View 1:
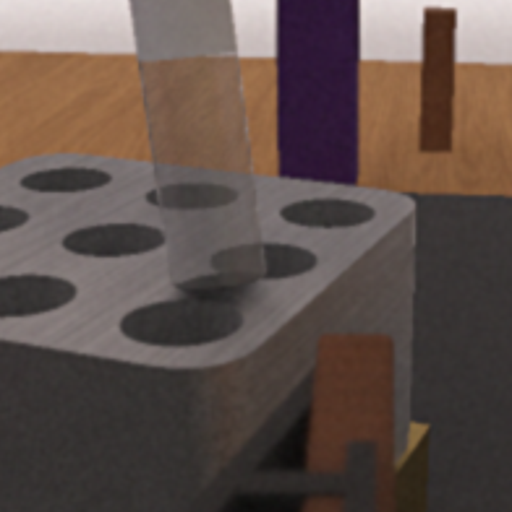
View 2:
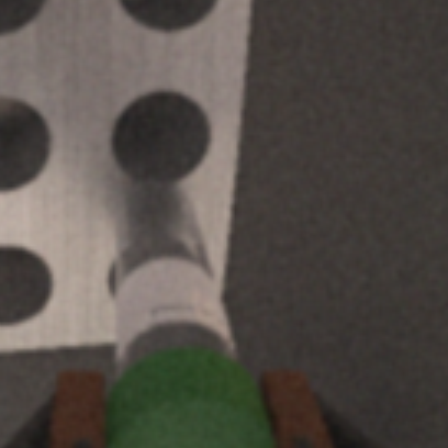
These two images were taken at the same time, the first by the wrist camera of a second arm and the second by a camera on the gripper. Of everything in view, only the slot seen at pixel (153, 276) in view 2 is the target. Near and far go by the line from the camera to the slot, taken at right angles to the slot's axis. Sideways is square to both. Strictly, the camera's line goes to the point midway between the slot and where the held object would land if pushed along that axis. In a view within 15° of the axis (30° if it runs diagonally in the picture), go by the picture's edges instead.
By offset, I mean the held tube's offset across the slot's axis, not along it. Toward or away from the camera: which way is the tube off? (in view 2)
Toward the camera

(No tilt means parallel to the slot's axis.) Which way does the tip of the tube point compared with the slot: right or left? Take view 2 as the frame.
Right

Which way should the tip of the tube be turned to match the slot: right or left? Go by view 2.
Left

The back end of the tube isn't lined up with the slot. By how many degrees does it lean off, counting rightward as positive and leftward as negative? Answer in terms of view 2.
-6.3°

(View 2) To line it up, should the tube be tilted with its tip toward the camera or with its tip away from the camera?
Tilt it 8.3° with its tip toward the camera.

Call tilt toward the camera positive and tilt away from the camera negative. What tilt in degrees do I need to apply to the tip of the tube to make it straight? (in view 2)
+8.3°
